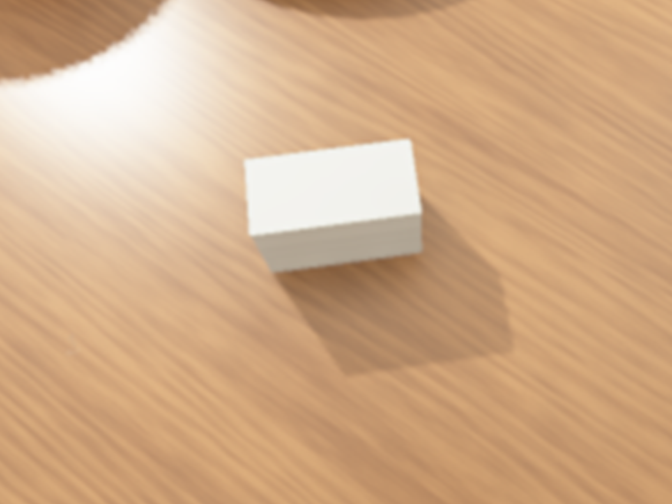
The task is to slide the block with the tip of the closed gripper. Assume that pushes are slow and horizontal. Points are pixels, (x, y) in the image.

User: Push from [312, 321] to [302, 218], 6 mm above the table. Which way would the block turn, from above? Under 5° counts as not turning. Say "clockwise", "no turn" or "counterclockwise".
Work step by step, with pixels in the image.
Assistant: In the image, it goes mostly up.
The center of mass is at [337, 208]. Projected to the push's height, it's at [341, 221].
The push's line passes left of the center of mass.
Pushing up, left of the center of mass, turns it clockwise.
Answer: clockwise
